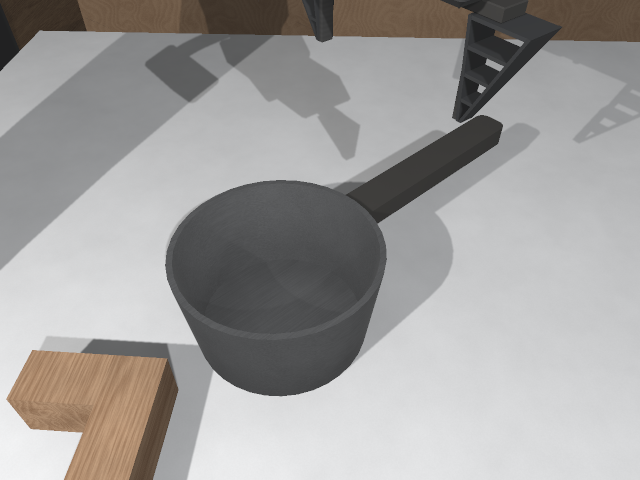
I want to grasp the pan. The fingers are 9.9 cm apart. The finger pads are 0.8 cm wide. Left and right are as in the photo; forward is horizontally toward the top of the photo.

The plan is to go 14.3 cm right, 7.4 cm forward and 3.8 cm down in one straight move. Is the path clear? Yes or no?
Yes
